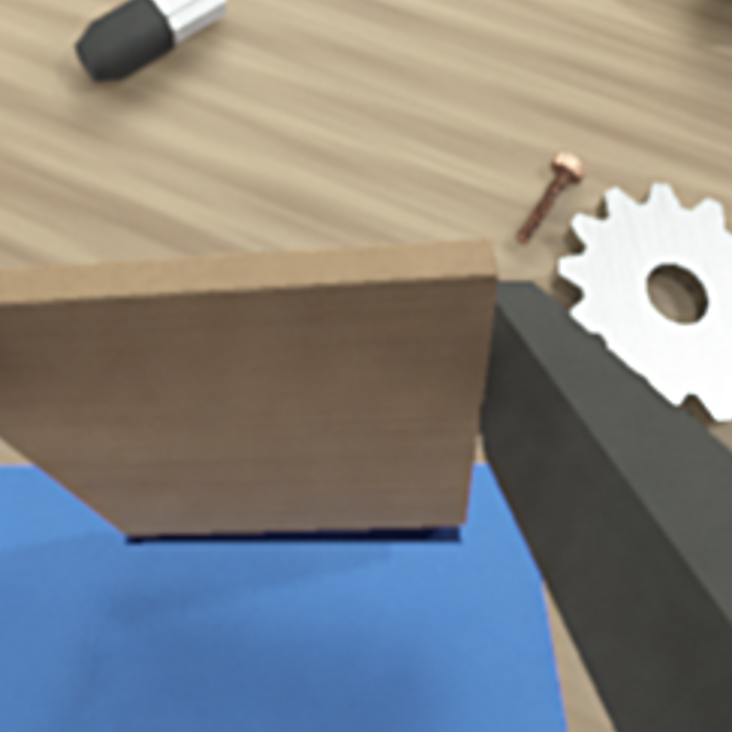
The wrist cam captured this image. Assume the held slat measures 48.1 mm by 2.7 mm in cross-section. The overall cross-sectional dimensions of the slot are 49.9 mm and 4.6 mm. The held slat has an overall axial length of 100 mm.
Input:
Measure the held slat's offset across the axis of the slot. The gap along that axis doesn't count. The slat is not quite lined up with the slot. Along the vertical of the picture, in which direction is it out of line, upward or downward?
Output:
Downward

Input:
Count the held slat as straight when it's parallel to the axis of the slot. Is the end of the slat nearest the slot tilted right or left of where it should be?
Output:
right

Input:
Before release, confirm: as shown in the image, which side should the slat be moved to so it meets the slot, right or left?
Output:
Right

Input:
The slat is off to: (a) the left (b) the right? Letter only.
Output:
a
